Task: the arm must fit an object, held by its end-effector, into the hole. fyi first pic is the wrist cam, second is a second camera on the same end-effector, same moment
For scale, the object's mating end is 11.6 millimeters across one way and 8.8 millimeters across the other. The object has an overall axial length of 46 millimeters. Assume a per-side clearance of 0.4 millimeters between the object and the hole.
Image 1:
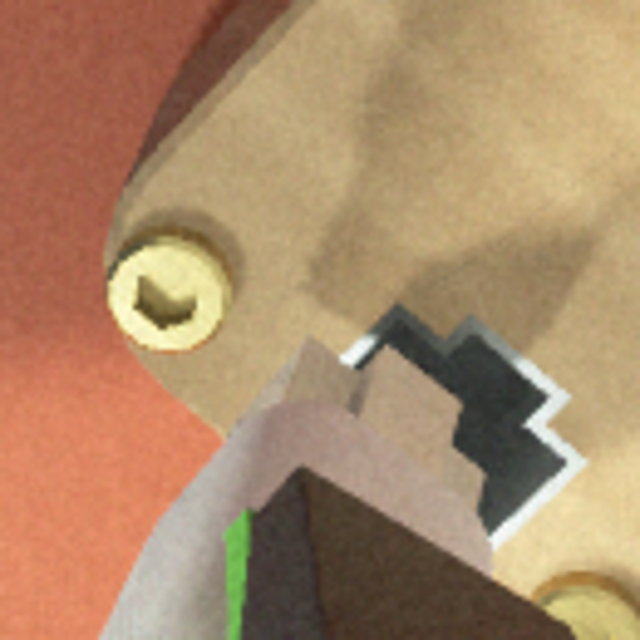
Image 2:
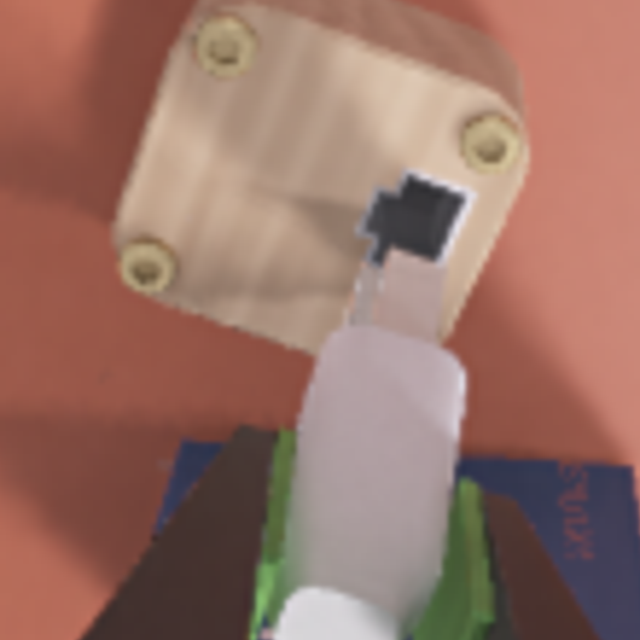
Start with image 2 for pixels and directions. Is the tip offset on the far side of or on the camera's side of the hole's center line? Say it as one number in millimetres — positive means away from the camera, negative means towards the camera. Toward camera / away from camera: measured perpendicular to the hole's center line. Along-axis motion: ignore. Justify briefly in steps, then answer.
Image 2: tip at [403, 295], hole at [419, 228]
Image 1: tip at [359, 446], hole at [439, 434]
Let g be the gap along the axis, d the offset away from image 2's camera, and s the offset to the right in image 2
s ≈ -1.1 mm
In image 2 it looks 7.6 mm out along the axis: 0.51 g + 0.86 d + 0.01 s = 7.6
In image 1 it looks 1.4 mm out along the axis: 0.45 g - 0.24 d + 0.86 s = 1.4
Solving: g = 7.5 mm, d = 4.4 mm
So: +4.4

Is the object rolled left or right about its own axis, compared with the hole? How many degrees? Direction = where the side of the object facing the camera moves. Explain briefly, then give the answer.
Across its tip, its midline runs from [366, 283] to [441, 308]
Matched to the hole, that would run from [366, 281] to [440, 309]
So it's rolled about 4° left
So: 4 deg left

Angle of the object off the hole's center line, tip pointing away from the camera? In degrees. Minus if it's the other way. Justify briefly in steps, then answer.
If it were straight, the object would be seen about 33° from end-on
It's seen about 37° from end-on
Its rear end leans 37 - 33 = 4° away from the camera, so its tip points towards the camera
So: -4

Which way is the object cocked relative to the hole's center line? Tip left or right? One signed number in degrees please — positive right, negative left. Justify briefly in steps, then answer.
Tip at [403, 295]
30 mm back along its center line: [364, 491]
If it were straight, that would be at [387, 477]
The difference has a component of 21.8 px left
At about 10.92 px/mm, that's 21.8 / 10.92 = 2.0 mm
Its rear end leans asin(2.0 / 30) = 4° that way, so its tip points right
So: +4

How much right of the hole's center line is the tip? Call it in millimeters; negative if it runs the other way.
-1.1

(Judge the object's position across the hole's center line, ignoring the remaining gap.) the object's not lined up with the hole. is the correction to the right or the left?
to the right
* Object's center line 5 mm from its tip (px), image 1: [346, 482]
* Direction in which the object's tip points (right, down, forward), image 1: [0.19, -0.30, 0.94]
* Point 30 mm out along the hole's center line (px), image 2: [406, 388]
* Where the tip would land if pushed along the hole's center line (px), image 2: [407, 260]
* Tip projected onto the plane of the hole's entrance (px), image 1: [372, 384]

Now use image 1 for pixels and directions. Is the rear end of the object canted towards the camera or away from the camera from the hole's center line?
Towards

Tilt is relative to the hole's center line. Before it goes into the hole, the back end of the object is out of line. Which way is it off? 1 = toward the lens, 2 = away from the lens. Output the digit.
1
